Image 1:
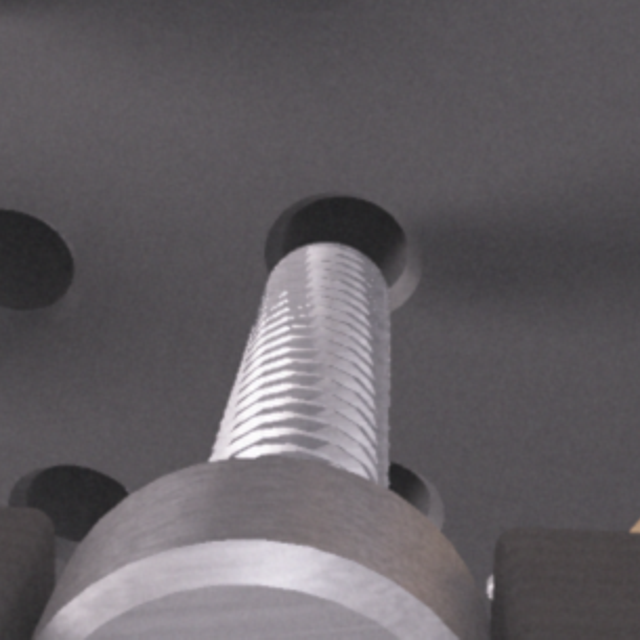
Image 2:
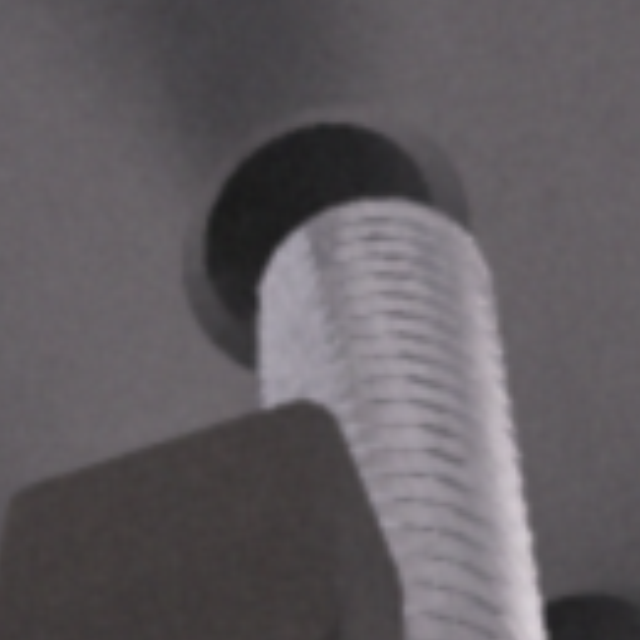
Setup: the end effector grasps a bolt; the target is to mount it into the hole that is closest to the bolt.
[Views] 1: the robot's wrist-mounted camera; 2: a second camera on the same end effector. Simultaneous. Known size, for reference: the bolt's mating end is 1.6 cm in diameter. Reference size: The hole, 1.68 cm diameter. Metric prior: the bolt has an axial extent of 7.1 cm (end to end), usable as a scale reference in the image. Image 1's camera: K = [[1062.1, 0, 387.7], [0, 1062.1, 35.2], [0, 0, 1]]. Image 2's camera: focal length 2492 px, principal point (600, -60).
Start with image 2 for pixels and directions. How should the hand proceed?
Tilt the bolt's back end 15 deg to the right and 3 deg toward the top of the picture, pivoting on its tip. Shift the bolt 1.2 mm to the left and 1.0 mm toward the top of the picture. Then push it straight in.
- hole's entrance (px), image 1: (343, 259)
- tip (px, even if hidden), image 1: (327, 300)
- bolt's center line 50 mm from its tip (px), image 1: (285, 559)
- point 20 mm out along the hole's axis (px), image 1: (326, 366)
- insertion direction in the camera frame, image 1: [0.06, -0.41, 0.91]
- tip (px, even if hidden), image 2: (376, 299)
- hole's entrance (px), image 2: (328, 245)
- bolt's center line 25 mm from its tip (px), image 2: (386, 503)
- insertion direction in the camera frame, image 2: [-0.37, -0.28, 0.89]
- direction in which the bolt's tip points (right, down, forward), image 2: [-0.11, -0.34, 0.94]
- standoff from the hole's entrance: 7.4 mm
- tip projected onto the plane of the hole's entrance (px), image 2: (346, 256)
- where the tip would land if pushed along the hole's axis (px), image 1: (333, 263)

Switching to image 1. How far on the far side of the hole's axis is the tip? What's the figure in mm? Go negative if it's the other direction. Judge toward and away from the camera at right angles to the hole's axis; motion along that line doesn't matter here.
1.0

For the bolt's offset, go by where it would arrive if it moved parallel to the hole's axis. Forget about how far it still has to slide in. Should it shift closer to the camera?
Yes
